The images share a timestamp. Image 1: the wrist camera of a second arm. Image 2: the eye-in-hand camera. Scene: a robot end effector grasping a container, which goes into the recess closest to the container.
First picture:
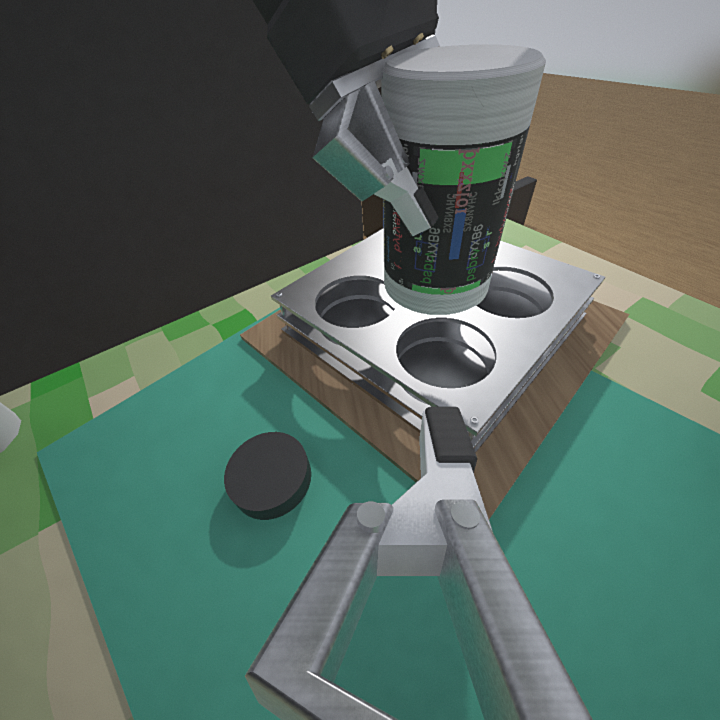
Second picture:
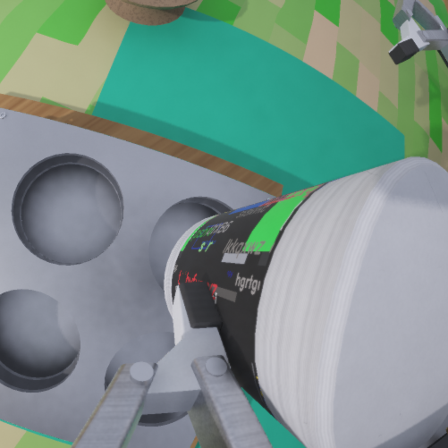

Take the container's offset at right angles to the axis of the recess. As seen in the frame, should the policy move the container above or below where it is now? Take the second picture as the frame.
Above

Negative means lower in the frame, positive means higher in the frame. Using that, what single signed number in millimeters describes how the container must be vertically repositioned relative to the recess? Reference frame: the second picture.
+14.2 mm

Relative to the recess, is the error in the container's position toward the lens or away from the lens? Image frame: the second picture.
Toward the lens
